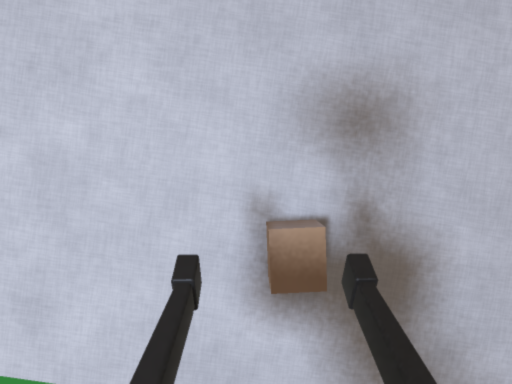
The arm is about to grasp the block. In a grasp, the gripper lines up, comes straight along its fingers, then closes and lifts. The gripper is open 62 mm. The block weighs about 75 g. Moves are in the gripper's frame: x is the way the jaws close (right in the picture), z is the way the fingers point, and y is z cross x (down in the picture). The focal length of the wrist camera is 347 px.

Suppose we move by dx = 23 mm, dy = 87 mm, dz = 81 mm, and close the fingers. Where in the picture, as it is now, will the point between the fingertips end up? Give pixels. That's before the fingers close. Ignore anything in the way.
(292, 271)

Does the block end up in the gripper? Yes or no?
Yes
